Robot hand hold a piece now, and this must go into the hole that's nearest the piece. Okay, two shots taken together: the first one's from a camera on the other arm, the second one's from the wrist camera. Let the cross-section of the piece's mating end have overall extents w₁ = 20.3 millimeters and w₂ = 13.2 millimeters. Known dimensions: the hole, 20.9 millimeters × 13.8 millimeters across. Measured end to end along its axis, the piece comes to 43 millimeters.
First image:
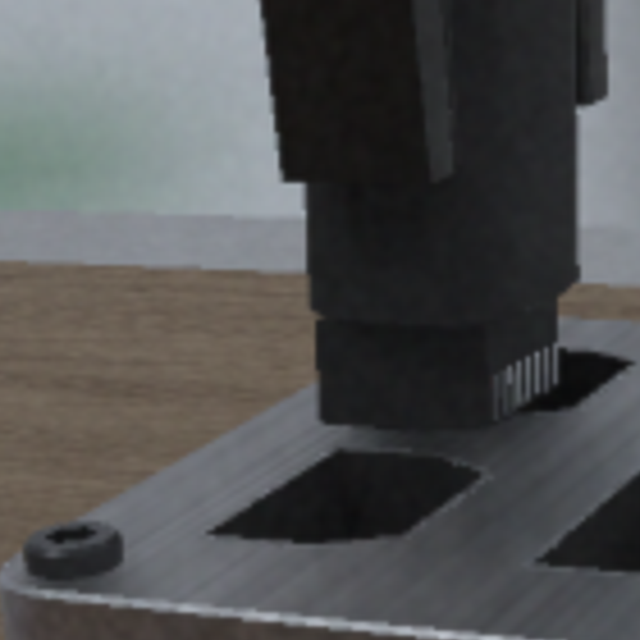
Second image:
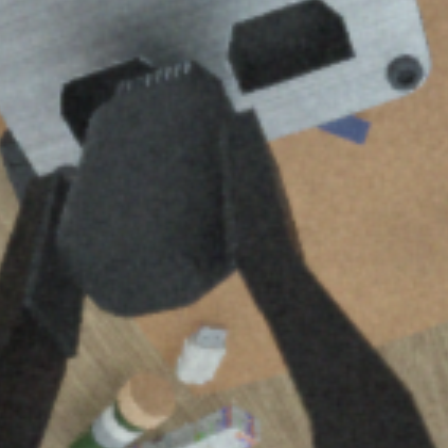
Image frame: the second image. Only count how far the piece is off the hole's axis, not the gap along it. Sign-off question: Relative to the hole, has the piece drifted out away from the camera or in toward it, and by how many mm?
In toward the camera, 1.7 mm
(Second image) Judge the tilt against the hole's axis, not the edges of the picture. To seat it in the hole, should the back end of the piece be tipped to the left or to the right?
right
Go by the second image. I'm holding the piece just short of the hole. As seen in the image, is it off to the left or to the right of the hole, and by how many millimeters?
To the right, 9.4 mm
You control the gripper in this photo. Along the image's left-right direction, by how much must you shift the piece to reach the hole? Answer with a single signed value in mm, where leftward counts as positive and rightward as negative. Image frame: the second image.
+9.4 mm
